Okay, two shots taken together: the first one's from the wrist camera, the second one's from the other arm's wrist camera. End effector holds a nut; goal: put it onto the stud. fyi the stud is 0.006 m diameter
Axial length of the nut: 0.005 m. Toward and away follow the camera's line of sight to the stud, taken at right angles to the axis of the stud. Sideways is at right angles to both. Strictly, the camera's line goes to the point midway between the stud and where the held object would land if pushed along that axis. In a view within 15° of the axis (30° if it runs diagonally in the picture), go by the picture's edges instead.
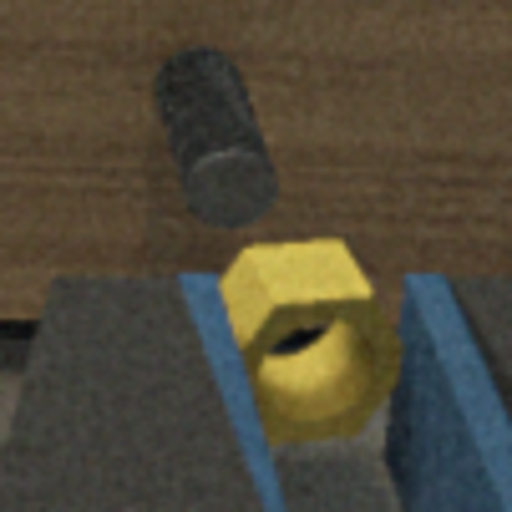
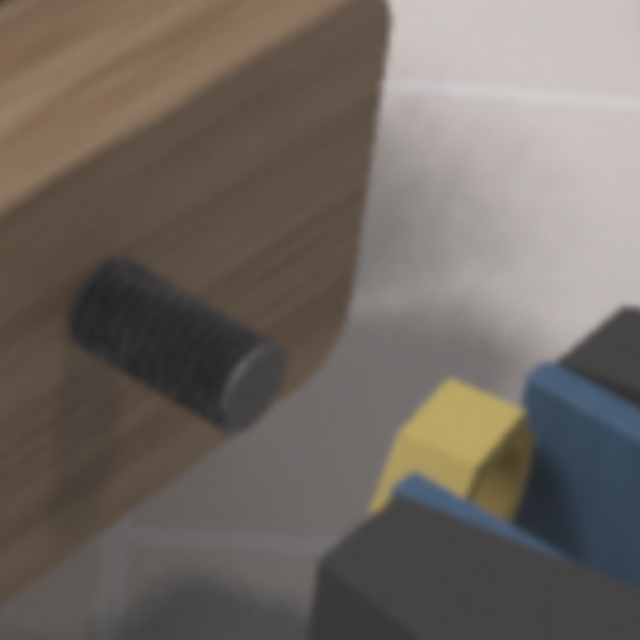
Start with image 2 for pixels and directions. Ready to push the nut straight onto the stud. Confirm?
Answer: Not yet. Swing the nut's rear end 6 degrees down in the image and 5 degrees towards the camera, pivoting on its leading end. Move the nut 0.5 mm down in the image. Then slide it straight on.
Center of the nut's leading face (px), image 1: (284, 310)
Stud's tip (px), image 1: (232, 192)
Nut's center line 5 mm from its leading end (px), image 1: (316, 370)
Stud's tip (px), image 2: (256, 390)
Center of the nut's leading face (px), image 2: (413, 469)
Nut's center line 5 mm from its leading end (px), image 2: (489, 502)
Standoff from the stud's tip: 11.0 mm
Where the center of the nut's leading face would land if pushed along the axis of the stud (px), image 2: (264, 384)
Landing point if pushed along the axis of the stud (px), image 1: (244, 192)
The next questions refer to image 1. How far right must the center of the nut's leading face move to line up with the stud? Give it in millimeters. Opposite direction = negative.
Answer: -0.7
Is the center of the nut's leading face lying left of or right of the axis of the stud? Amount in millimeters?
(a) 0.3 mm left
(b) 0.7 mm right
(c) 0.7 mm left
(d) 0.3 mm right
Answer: b
